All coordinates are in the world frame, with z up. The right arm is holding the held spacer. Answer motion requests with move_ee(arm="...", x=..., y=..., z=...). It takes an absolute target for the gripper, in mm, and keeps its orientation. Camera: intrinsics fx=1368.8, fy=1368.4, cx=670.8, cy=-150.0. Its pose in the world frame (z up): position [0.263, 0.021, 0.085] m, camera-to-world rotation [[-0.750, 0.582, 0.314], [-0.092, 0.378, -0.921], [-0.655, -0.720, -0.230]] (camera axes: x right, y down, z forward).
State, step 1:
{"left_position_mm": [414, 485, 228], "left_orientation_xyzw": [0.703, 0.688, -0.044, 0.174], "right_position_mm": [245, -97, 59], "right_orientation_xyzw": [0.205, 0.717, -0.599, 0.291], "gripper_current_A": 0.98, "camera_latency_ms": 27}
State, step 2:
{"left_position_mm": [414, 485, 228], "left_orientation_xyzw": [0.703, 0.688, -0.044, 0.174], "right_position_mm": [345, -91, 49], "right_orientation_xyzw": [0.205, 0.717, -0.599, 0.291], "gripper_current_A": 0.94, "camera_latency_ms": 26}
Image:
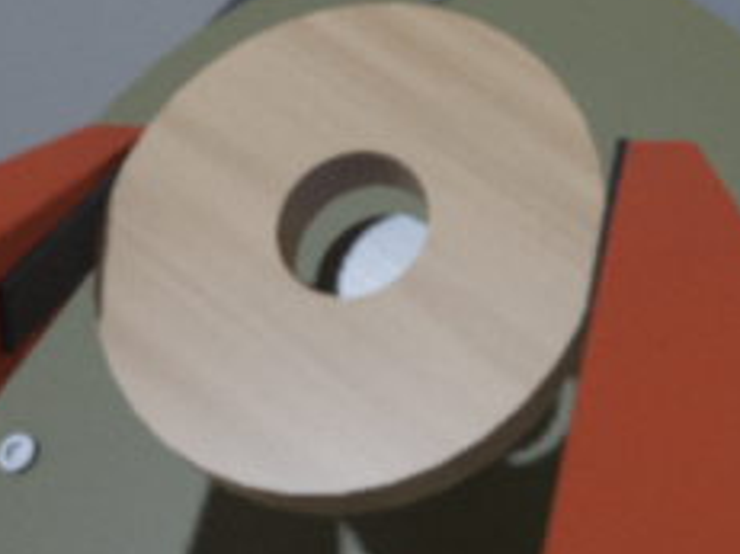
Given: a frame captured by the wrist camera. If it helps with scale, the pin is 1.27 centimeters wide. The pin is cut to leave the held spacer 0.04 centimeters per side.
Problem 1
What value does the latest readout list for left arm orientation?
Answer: [0.703, 0.688, -0.044, 0.174]
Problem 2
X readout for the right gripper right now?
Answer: 345 mm
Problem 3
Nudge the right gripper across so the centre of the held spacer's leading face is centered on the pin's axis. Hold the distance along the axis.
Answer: move_ee(arm="right", x=345, y=-91, z=49)
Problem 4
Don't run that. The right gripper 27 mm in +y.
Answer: move_ee(arm="right", x=345, y=-64, z=49)
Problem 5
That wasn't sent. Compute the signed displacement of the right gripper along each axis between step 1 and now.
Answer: [100, 6, -10]
